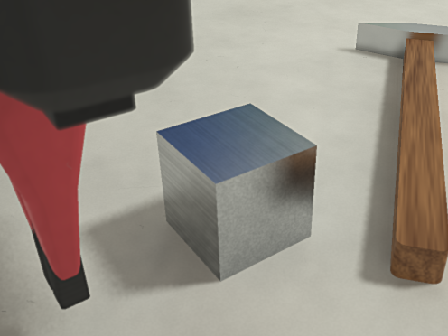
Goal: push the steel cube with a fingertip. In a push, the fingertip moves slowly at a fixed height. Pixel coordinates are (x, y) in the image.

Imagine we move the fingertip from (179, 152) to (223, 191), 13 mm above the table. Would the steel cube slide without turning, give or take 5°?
Yes.
